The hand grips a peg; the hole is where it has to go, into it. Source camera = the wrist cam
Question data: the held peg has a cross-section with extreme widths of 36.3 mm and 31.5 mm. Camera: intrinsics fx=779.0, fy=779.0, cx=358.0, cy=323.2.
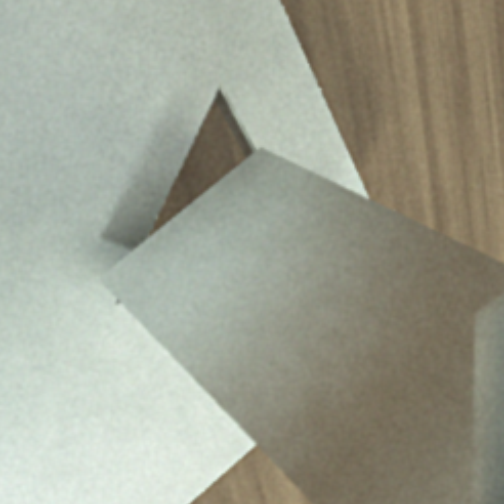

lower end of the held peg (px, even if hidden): (209, 251)

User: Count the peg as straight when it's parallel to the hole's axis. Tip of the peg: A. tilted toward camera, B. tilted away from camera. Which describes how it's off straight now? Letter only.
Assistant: A

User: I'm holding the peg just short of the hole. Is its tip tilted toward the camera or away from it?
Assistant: Toward the camera.

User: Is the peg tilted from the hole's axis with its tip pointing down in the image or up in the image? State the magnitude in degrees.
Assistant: 8° up

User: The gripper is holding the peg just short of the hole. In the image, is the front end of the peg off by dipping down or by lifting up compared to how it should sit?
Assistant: up
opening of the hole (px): (224, 222)

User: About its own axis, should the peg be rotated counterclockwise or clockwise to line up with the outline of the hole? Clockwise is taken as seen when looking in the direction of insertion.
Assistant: counterclockwise

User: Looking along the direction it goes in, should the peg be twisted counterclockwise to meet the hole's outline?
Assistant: Yes.
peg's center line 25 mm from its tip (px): (279, 303)
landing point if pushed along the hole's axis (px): (197, 246)
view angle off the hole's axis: 28°

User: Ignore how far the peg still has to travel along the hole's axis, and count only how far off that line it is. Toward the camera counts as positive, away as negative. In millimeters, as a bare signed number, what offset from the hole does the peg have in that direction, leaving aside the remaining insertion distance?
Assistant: 3.7

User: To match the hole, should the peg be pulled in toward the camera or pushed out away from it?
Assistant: Pushed out
